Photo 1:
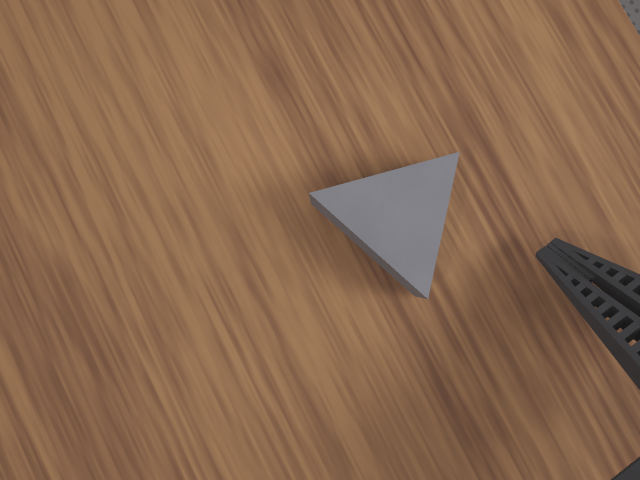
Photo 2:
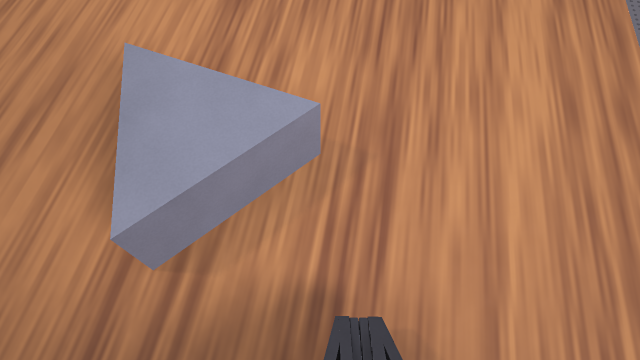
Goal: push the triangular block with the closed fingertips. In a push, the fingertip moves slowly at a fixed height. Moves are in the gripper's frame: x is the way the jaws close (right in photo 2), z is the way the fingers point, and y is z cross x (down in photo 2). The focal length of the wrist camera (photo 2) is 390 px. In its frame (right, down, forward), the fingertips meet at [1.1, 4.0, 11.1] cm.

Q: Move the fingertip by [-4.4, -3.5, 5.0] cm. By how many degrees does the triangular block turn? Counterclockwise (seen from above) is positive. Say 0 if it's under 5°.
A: 12

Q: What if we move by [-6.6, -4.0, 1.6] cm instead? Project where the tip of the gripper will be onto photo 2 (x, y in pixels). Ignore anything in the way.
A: [123, 168]

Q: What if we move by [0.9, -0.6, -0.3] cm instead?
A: [394, 313]

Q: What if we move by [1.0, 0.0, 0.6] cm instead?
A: [391, 307]
